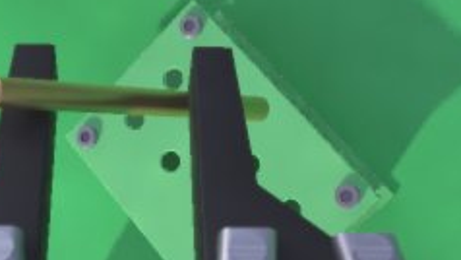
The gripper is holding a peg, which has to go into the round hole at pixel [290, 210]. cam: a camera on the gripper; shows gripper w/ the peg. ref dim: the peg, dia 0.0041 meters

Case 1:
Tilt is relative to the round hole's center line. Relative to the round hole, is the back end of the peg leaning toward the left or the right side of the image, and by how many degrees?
Toward the left side, 25 degrees

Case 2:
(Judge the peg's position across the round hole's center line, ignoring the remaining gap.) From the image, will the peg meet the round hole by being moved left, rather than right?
Yes

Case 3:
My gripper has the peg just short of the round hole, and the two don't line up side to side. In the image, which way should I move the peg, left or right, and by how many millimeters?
Left, 14.9 mm

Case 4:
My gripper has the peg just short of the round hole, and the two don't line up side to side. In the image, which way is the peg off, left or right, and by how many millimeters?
Right, 14.9 mm

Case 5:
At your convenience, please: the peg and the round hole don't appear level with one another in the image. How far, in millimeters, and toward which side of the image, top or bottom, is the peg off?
Toward the top, 20.4 mm
